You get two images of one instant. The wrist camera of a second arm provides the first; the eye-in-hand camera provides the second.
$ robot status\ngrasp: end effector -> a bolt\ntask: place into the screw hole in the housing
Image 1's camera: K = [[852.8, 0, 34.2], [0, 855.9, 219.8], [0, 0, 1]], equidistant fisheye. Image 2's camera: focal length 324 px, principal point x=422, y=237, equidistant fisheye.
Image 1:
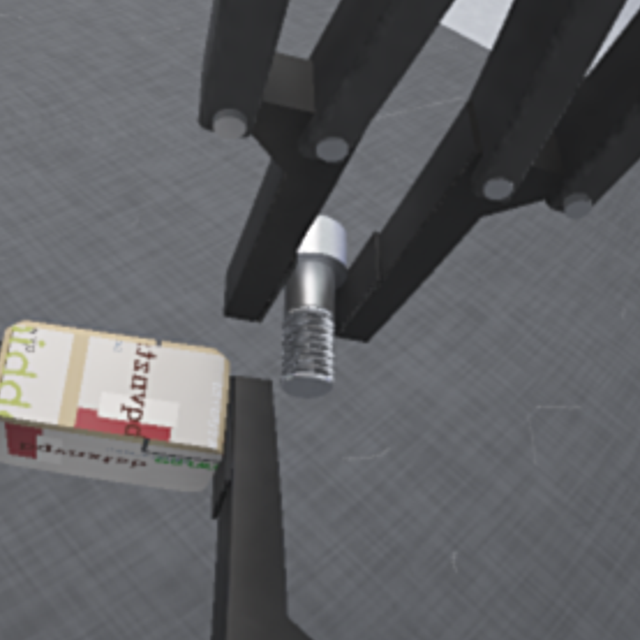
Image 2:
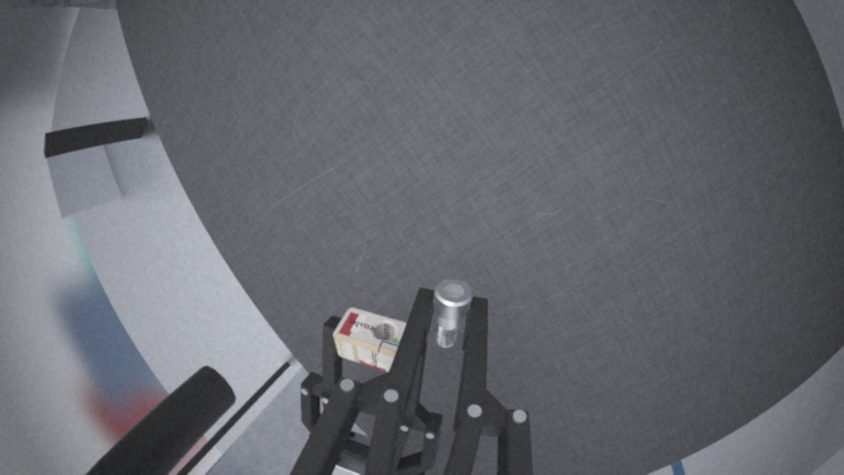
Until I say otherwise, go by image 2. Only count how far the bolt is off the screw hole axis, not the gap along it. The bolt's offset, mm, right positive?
30 mm
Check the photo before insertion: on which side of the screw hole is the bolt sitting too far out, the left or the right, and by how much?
The right, 30 mm
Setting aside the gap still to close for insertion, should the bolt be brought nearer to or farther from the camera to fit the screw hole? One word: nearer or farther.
farther
